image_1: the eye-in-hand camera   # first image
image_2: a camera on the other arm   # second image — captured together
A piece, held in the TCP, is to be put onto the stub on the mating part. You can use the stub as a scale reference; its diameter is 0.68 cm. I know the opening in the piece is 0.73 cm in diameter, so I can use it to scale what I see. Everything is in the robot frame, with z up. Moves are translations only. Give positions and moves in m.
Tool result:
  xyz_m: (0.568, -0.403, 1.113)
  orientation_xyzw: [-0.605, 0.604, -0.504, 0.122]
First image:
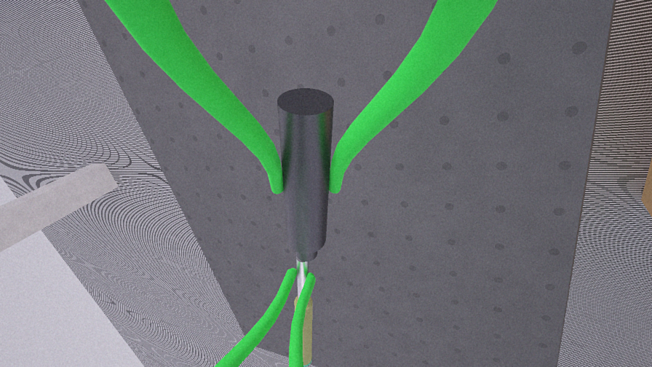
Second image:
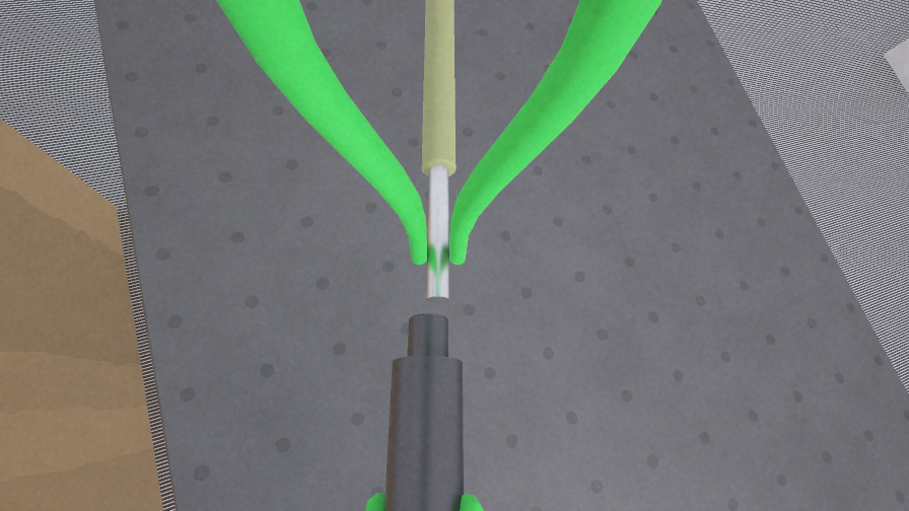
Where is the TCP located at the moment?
(0.568, -0.403, 1.113)
